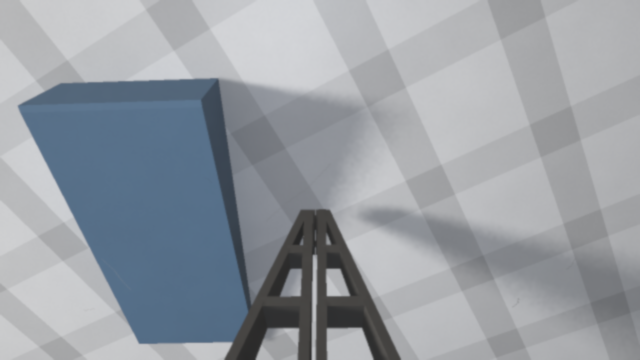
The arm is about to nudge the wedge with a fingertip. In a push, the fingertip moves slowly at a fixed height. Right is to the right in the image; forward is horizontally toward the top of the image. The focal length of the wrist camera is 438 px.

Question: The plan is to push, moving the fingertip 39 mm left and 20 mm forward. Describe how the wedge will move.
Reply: It slides, and turns counterclockwise by about 15° (seen from above).
